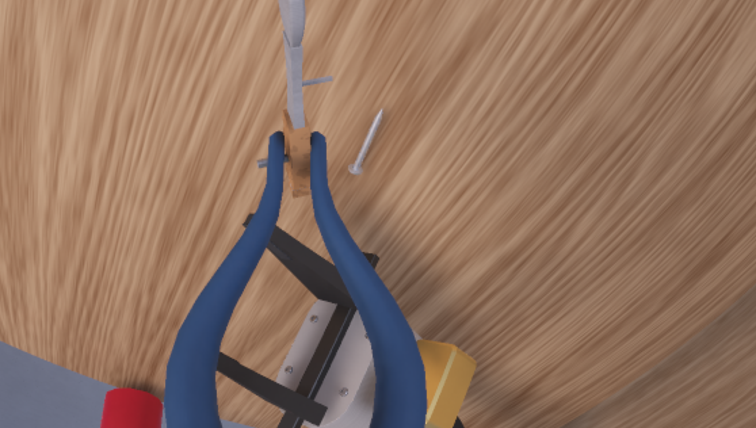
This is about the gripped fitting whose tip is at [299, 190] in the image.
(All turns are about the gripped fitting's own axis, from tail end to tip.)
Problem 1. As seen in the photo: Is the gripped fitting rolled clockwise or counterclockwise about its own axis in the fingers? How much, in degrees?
Counterclockwise, 15°
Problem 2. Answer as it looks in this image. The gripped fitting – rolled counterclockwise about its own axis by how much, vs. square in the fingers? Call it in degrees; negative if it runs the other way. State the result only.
15
